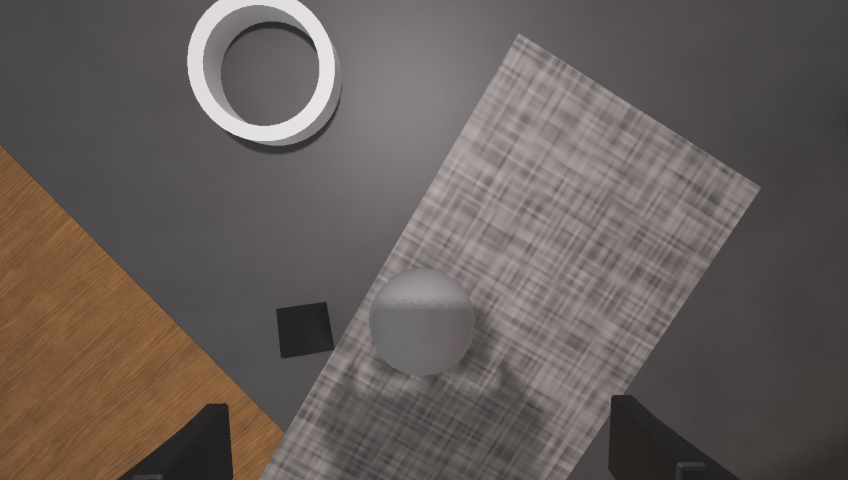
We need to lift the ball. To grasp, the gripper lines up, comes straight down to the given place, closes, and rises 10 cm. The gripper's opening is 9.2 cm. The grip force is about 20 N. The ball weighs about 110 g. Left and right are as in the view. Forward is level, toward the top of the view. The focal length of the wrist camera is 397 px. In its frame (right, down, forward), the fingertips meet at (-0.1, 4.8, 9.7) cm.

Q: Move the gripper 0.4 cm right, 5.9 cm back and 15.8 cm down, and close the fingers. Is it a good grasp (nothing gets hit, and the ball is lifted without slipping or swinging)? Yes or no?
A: No
